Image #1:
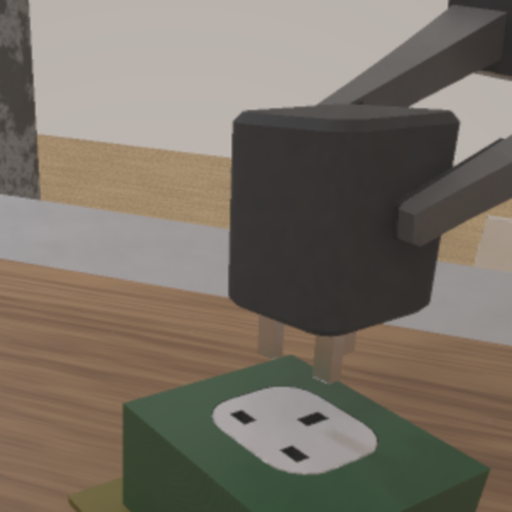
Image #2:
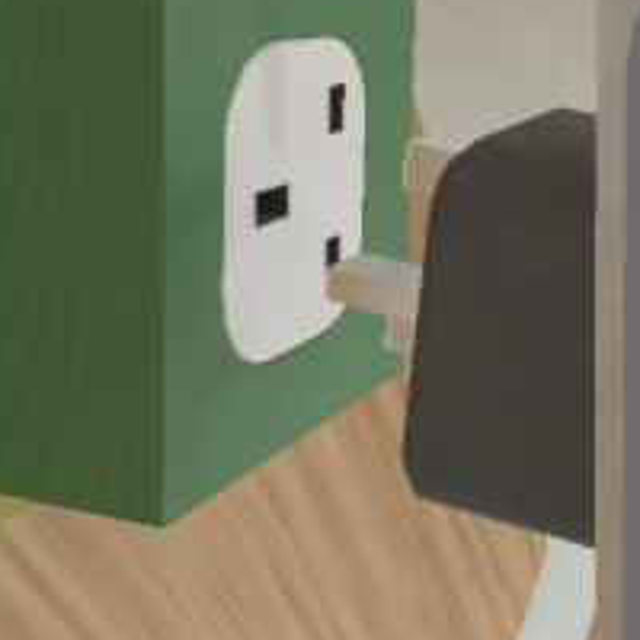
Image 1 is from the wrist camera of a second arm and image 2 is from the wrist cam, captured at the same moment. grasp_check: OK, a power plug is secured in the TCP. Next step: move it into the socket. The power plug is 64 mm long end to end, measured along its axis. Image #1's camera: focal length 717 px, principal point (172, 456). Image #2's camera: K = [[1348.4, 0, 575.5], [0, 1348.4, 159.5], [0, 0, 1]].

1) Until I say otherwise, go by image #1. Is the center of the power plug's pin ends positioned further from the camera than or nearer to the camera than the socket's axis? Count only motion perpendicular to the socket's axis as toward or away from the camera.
further

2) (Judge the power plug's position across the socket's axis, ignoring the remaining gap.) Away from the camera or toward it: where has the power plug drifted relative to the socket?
Away from it

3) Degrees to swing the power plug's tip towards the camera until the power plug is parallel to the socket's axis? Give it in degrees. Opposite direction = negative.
-4

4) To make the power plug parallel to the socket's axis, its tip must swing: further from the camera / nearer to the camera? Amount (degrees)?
4° further

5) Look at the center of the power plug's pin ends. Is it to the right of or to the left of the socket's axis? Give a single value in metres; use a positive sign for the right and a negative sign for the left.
0.005

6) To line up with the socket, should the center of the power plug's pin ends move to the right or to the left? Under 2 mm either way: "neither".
left

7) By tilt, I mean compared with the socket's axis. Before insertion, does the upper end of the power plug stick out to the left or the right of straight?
left

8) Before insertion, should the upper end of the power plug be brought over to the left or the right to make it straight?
right
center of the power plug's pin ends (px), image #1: (321, 359)
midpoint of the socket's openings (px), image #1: (293, 425)
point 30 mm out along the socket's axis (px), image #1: (308, 327)
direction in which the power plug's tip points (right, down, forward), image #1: [0.01, 0.87, 0.49]
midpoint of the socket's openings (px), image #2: (301, 195)
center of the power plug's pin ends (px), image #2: (368, 259)
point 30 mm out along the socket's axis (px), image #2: (506, 220)
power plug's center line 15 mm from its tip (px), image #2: (478, 286)
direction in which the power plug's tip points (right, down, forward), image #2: [-0.94, -0.19, 0.28]
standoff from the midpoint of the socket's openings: 0.016 m
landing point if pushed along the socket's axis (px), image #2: (255, 244)
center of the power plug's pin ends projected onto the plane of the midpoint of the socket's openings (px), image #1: (312, 408)
